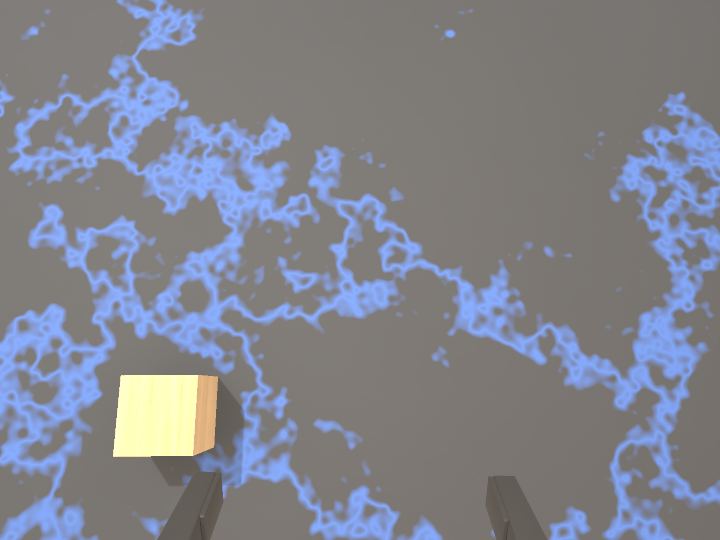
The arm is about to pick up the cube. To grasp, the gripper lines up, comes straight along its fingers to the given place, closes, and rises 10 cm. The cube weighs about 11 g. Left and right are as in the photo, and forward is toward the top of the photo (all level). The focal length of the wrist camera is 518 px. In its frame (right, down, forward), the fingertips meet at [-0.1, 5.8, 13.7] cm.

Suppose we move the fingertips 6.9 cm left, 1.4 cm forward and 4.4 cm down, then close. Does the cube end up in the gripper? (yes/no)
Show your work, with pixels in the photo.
Open fingertips: [60, 422] and [258, 425]
Their height above the table: 1.8 cm
Way in: clear.
The fingers overlap it by 1.2 cm from their tips.
Width at the pads: 2.6 cm
Once gripped, the pads press on it head-on.
Weight: about 11 g
Center of mass: [170, 413]
The pads can hold that.
Answer: yes
